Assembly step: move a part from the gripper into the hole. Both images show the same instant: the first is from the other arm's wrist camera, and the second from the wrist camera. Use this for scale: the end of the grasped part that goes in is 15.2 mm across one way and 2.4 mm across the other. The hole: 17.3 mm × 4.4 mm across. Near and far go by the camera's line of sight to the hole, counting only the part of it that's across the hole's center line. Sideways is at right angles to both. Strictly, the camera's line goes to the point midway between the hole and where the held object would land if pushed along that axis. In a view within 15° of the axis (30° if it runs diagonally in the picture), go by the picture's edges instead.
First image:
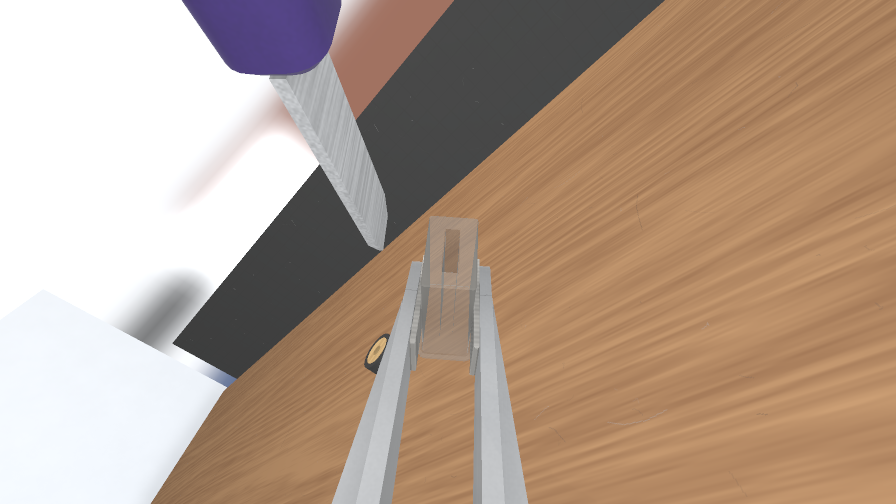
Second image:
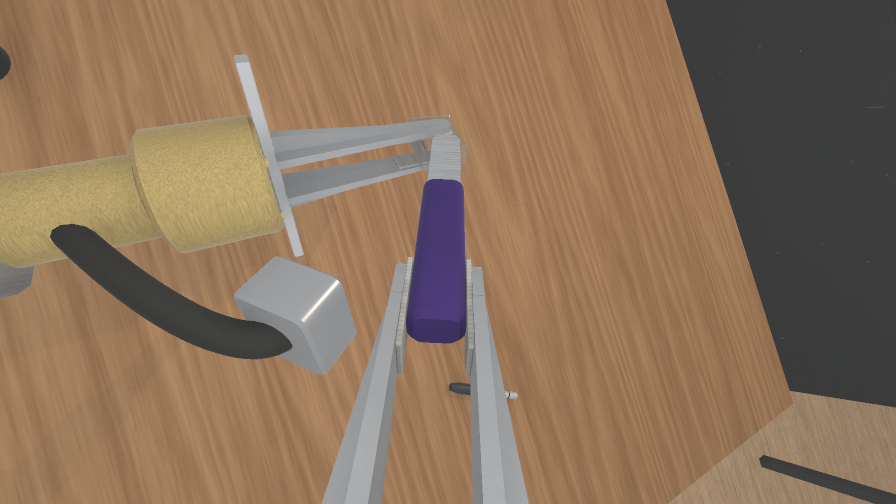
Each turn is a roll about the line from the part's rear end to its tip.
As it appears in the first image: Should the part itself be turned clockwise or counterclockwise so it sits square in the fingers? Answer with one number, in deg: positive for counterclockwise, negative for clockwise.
0
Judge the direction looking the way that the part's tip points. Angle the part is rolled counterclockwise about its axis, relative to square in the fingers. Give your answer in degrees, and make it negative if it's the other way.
0
